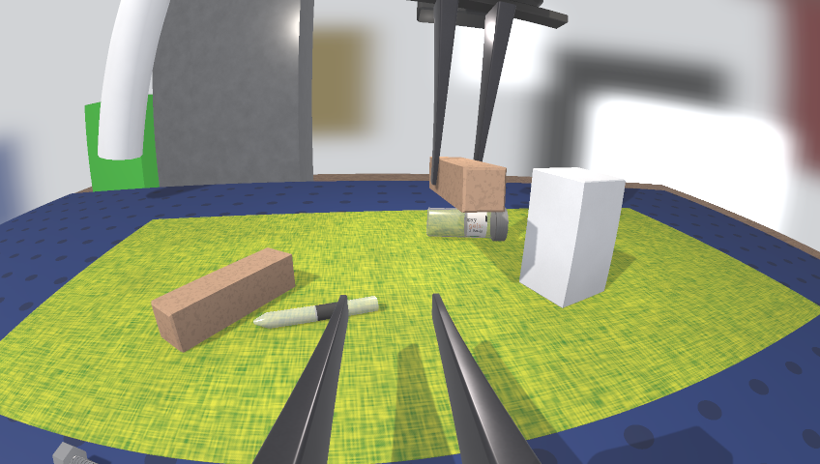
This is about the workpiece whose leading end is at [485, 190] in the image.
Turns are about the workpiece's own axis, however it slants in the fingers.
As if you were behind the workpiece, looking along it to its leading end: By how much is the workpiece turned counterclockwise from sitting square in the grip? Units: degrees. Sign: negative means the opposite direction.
-6

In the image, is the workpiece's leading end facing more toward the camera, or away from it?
toward

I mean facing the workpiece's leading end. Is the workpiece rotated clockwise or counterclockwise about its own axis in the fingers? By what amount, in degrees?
counterclockwise, 6 degrees

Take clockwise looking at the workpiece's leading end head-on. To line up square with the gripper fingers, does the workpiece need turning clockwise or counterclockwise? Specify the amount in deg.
clockwise, 6 degrees
